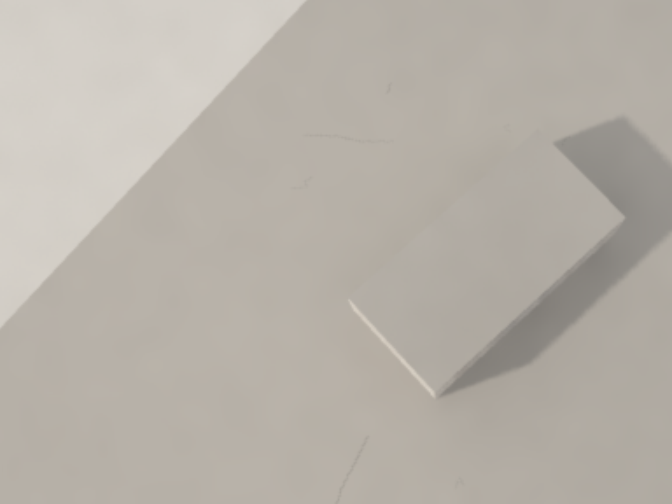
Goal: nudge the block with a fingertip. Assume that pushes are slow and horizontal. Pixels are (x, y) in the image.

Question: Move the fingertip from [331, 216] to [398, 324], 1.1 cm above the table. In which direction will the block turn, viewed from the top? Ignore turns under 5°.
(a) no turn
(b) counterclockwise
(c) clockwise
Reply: b
